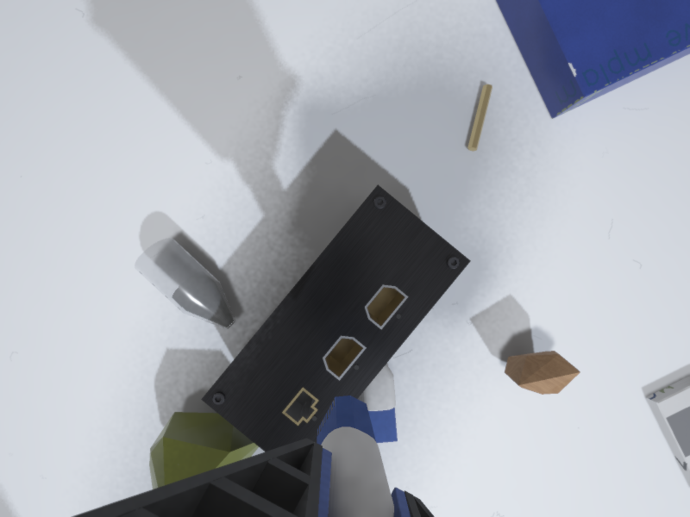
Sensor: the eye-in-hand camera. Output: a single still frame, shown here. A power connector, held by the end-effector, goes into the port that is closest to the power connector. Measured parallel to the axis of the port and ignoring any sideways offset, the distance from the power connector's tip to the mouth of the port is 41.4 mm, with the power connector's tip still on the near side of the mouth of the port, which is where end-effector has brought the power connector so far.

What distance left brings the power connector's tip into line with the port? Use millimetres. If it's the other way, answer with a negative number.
-0.1
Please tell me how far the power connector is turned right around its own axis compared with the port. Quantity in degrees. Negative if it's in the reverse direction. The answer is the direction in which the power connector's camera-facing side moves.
-11
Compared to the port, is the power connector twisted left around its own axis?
yes
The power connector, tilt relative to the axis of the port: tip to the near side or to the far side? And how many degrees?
3° to the near side
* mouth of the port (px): (342, 355)
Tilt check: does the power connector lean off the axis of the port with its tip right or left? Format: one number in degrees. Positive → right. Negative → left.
-4
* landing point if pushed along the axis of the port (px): (341, 368)
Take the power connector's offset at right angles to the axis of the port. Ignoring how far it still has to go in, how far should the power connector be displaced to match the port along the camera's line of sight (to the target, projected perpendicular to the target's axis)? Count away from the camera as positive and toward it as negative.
-5.6 mm
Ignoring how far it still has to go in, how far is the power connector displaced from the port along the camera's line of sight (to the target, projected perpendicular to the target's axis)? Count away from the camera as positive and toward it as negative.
+5.6 mm
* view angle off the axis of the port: 17°
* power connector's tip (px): (340, 419)
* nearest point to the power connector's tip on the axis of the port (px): (341, 400)
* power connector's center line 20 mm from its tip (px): (344, 469)
